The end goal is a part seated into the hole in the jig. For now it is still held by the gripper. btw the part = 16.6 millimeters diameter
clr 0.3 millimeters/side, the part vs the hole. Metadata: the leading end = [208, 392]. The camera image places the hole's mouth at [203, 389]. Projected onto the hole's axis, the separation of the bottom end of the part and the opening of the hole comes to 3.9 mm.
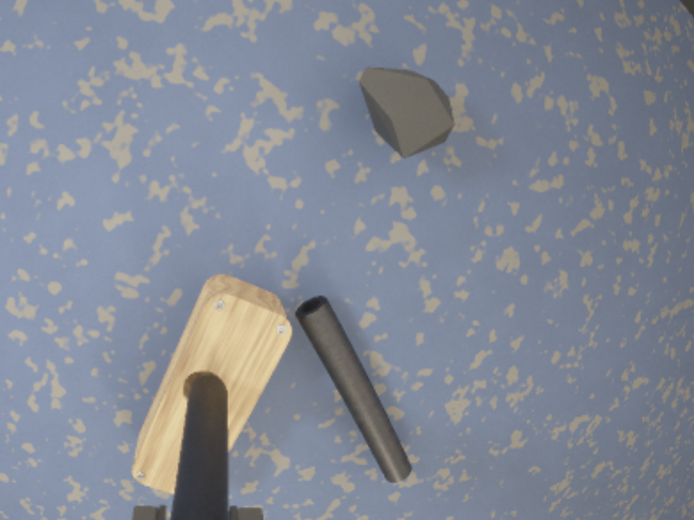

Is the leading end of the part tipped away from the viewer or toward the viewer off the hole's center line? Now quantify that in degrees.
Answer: away, 4 degrees
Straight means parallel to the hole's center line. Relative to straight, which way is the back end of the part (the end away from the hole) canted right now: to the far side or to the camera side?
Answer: Camera side
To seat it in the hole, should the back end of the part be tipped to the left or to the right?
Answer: right
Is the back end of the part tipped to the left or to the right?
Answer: left
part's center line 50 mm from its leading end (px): [204, 457]
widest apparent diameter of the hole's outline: 39 px
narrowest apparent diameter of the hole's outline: 34 px
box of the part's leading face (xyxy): [188, 375, 227, 409]
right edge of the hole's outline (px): [222, 389]
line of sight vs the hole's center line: 30 degrees
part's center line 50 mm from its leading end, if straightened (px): [209, 466]
